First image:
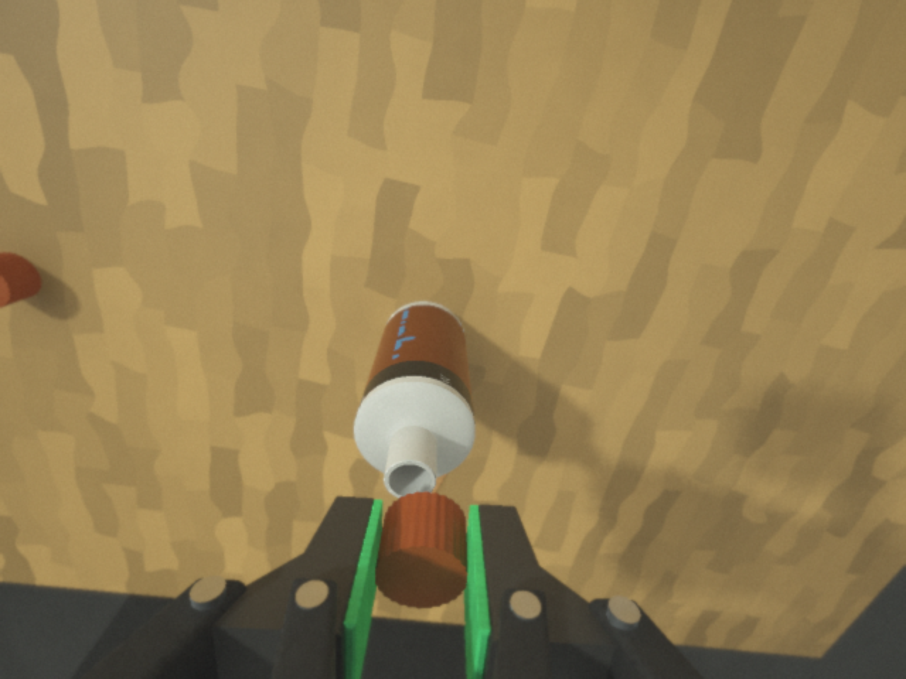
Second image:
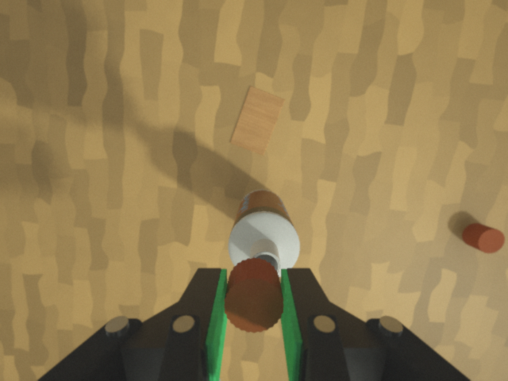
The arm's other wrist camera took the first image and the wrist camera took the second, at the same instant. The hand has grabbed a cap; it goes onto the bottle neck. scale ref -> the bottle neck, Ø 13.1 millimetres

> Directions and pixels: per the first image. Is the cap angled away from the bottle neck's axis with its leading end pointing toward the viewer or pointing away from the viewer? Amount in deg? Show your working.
Leading end at (425, 522)
10 mm back along its center line: (422, 562)
If it were straight, that would be at (423, 561)
The difference has a component of 0.3 px away from the viewer
At about 3.39 px/mm, that's 0.3 / 3.39 = 0.1 mm
Its rear end leans asin(0.1 / 10) = 1° that way, so its leading end points toward the viewer
=> Toward, 1°

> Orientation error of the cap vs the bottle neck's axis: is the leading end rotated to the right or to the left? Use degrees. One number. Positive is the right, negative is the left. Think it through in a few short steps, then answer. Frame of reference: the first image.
Leading end at (425, 522)
10 mm back along its center line: (422, 562)
If it were straight, that would be at (423, 561)
The difference has a component of 0.9 px to the left
At about 4.92 px/mm, that's 0.9 / 4.92 = 0.2 mm
Its rear end leans asin(0.2 / 10) = 1° that way, so its leading end points to the right
=> 1

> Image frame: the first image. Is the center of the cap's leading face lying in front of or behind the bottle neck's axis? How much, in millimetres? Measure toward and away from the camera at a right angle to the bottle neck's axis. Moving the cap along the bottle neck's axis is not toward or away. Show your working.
The first image: leading end at (425, 522), bottle neck at (410, 481)
The second image: leading end at (254, 281), bottle neck at (264, 266)
Let g be the gap along the axis, d the offset away from the first image's camera, and s the offset to the right in the first image
s ≈ 4.3 mm
In the first image it looks 8.4 mm out along the axis: 0.69 g + 0.73 d - 0.02 s = 8.4
In the second image it looks 5.0 mm out along the axis: 0.47 g - 0.88 d - 0.06 s = 5.0
Solving: g = 11.9 mm, d = 0.4 mm
=> Behind, 0.4 mm
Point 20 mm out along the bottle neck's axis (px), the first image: (403, 551)
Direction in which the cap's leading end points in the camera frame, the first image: [0.00, -0.42, 0.91]
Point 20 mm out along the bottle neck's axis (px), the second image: (266, 296)
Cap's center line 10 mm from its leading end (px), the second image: (254, 298)
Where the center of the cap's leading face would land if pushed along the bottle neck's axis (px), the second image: (254, 265)
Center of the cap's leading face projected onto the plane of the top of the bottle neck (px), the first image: (427, 483)
